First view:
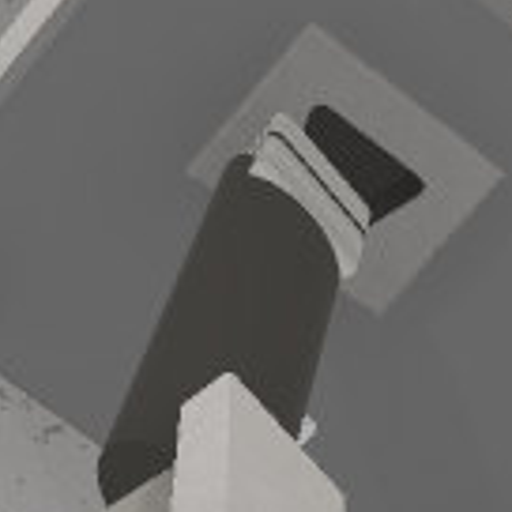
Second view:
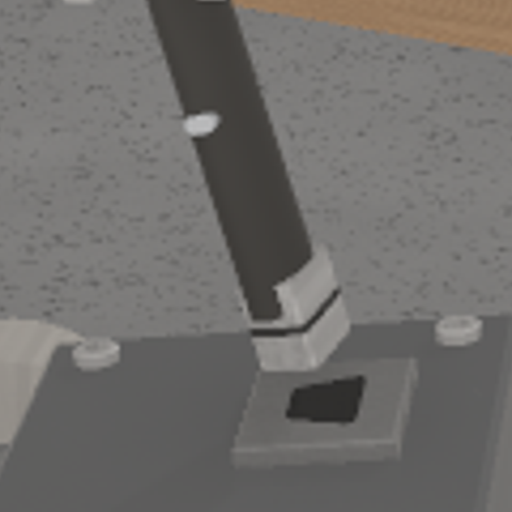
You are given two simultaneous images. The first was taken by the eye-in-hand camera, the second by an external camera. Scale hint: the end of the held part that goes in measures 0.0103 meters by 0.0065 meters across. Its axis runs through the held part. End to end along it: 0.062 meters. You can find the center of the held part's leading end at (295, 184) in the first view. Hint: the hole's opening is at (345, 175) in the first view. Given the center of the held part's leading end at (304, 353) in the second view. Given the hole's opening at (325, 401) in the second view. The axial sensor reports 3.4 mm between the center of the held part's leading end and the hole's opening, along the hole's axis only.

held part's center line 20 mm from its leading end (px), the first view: (247, 324)
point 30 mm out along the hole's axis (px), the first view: (366, 350)
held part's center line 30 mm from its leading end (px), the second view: (206, 51)
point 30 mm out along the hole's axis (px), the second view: (283, 94)
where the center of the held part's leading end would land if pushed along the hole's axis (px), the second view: (309, 387)
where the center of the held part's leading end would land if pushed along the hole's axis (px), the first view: (295, 168)
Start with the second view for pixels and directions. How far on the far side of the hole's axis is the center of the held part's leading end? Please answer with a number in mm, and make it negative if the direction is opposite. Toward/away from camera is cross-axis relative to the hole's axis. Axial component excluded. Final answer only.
4
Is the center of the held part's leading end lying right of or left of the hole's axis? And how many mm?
left, 1 mm
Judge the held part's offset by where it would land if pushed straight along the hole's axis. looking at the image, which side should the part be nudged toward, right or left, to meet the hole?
right
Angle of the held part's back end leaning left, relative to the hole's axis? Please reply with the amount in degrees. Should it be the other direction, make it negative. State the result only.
10
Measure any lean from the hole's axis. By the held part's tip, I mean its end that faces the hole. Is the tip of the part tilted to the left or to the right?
The tip is tilted to the right.
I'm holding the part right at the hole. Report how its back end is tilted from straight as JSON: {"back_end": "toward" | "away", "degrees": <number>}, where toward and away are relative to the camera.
{"back_end": "away", "degrees": 5}
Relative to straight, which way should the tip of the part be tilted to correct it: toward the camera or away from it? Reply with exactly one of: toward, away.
away
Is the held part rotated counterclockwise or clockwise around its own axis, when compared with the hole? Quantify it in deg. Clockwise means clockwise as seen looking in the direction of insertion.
clockwise, 12 degrees
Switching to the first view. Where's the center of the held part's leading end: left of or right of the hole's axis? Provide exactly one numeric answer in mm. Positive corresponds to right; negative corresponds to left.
-4
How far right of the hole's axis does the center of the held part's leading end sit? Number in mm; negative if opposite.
-4
